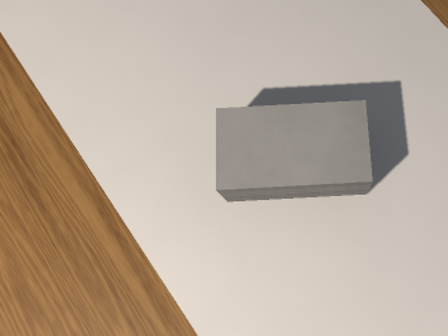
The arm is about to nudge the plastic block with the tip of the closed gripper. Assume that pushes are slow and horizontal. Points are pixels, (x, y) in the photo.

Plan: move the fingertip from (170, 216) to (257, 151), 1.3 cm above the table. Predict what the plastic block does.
It slides, and turns clockwise by about 15° (seen from above).
